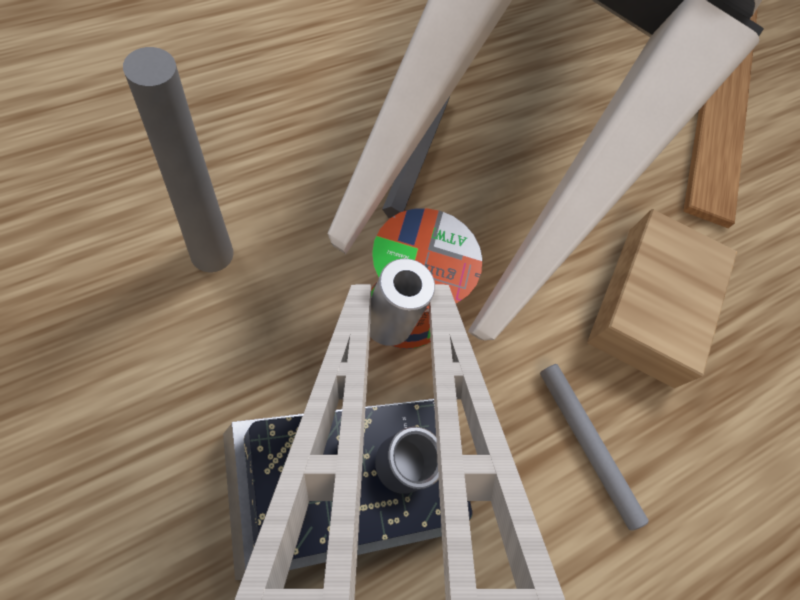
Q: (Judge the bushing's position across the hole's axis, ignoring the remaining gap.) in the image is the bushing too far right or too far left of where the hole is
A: too far left
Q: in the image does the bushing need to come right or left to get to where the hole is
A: right
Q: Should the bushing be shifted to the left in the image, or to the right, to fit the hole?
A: It should be shifted to the right.
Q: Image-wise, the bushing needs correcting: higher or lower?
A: Lower
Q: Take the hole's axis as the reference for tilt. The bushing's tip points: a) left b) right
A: b
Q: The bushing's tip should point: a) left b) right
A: a
